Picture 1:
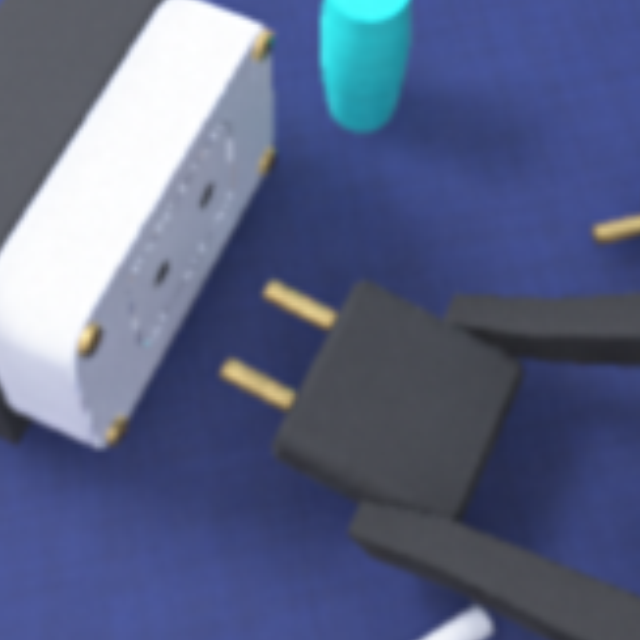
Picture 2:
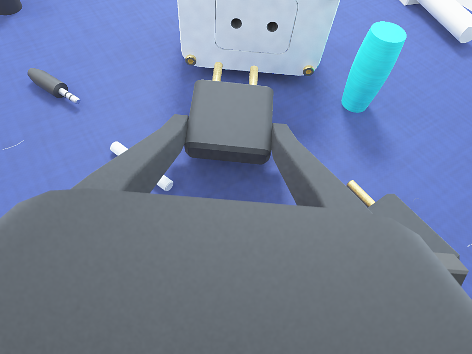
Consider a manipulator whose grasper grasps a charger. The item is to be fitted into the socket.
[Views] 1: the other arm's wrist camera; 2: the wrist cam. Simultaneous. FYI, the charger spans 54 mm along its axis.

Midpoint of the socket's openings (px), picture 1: (184, 234)
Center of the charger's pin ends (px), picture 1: (246, 327)
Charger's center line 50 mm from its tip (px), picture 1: (467, 444)
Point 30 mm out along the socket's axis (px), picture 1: (321, 292)
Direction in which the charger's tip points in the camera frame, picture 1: [-0.89, -0.45, 0.08]
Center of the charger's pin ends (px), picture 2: (236, 65)
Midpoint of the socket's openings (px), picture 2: (254, 25)
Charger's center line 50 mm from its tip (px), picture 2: (227, 148)
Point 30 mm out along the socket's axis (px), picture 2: (252, 61)
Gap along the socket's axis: 16.9 mm
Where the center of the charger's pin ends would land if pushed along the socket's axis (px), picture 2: (238, 46)
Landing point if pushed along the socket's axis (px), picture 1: (171, 294)

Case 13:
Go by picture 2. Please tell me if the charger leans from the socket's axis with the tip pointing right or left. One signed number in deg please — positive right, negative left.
1

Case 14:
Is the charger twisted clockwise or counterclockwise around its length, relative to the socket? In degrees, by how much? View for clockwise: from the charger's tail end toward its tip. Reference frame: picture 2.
0°

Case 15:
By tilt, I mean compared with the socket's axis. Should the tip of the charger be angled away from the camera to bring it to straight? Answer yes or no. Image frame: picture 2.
yes

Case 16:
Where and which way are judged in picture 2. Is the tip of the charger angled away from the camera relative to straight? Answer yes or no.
no

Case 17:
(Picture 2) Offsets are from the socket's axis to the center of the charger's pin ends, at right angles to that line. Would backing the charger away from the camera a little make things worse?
Yes

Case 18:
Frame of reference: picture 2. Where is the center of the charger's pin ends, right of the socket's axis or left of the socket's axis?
Left

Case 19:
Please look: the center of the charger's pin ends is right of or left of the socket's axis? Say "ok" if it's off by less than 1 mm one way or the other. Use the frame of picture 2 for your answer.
Left

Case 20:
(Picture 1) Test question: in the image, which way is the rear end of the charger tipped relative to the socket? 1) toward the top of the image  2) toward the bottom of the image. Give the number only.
2

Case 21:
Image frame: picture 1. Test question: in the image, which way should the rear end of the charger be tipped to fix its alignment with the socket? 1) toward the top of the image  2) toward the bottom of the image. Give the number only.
1
